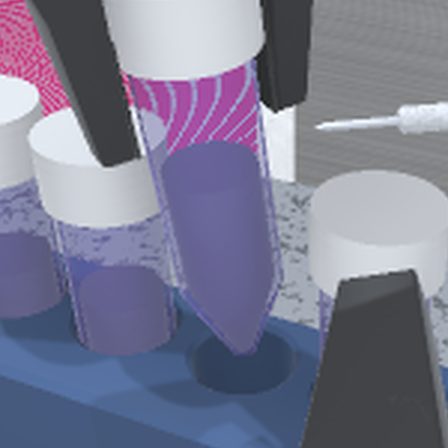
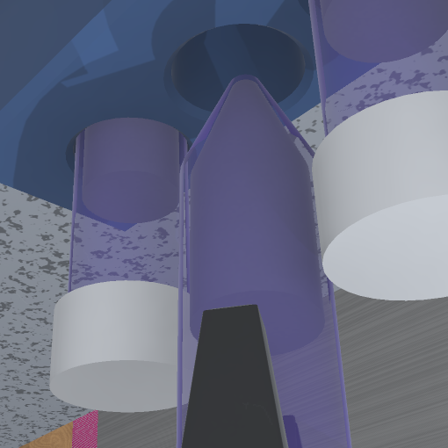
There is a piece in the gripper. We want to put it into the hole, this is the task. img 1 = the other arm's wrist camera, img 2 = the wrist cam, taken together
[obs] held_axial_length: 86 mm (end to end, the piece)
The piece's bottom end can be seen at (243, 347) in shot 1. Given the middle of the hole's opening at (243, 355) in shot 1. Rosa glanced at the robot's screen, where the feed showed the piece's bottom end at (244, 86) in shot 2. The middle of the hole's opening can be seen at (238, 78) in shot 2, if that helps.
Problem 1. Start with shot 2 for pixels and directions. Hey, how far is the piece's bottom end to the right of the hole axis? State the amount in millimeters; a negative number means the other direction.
+1
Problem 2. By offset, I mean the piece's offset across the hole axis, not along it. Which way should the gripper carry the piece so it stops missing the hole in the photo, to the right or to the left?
It should carry it to the left.
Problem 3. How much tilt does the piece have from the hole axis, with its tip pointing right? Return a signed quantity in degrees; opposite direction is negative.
+1
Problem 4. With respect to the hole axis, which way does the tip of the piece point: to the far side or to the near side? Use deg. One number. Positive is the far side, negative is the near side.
+6
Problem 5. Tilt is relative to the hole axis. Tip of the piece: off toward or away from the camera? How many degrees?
Away, 6°
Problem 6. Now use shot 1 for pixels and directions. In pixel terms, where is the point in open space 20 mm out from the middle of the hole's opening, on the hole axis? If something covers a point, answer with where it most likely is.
(240, 284)
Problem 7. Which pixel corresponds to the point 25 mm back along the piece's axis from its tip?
(227, 259)
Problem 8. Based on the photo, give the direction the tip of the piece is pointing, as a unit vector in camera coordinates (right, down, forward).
[0.03, 0.72, 0.69]
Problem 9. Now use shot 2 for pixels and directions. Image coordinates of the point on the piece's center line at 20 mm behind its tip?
(249, 175)
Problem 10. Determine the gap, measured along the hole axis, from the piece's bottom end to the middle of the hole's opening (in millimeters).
2
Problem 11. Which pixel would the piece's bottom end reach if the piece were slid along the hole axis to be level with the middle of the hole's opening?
(244, 79)
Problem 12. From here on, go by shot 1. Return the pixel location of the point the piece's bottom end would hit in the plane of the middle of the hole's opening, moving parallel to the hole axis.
(244, 352)
